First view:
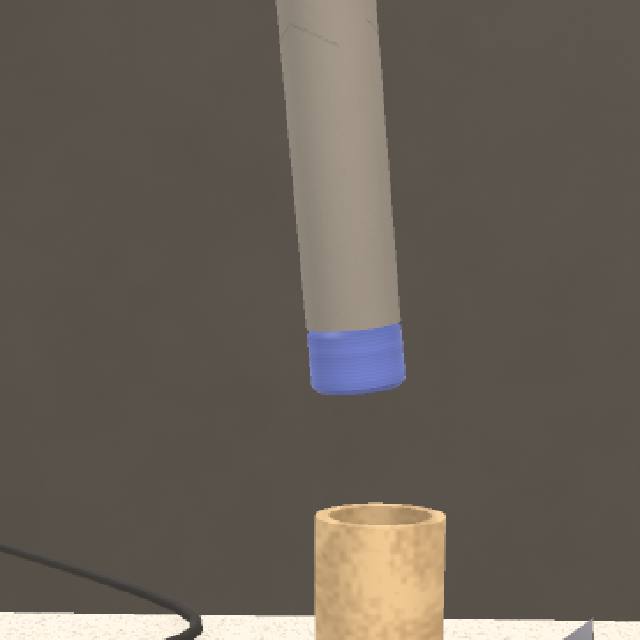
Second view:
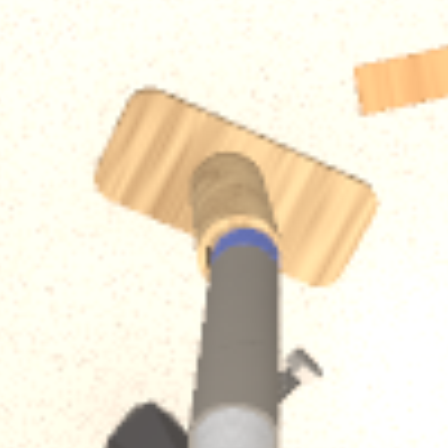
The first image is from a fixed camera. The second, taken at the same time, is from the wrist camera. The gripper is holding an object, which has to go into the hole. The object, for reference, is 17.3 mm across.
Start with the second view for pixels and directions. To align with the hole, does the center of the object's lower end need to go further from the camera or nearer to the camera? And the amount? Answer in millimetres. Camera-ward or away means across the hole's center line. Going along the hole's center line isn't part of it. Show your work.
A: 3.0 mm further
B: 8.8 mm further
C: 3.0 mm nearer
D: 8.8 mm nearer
The second view: leading end at [245, 258], hole at [240, 255]
The first view: leading end at [358, 387], hole at [380, 515]
Let g be the gap along the axis, d the offset away from the second view's camera, and s the offset to the right in the second view
s ≈ 1.4 mm
In the second view it looks 0.9 mm out along the axis: 0.4 g + 0.92 d = 0.9
In the first view it looks 23.5 mm out along the axis: 0.98 g - 0.15 d + 0.11 s = 23.5
Solving: g = 22.5 mm, d = -8.8 mm
Answer: B

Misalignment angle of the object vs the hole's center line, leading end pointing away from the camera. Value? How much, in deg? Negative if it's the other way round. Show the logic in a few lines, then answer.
Leading end at [245, 258]
50 mm back along its center line: [239, 350]
If it were straight, that would be at [264, 351]
The difference has a component of 4.3 px nearer to the camera
At about 4.1 px/mm, that's 4.3 / 4.1 = 1.0 mm
Its tail end leans asin(1.0 / 50) = 1° that way, so its leading end points further from the camera
Answer: +1
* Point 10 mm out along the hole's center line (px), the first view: [381, 461]
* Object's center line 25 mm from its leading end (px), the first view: [347, 250]
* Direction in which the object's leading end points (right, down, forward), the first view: [0.10, 0.96, 0.26]
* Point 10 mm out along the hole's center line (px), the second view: [243, 270]
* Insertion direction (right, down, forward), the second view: [-0.06, -0.30, 0.95]
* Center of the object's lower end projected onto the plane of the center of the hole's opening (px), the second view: [239, 225]
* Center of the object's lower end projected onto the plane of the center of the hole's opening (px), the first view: [357, 507]

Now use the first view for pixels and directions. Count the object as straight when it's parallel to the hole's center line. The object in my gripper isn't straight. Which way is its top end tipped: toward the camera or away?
Toward the camera.

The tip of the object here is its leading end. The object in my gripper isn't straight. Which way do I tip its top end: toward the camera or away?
Away from the camera.
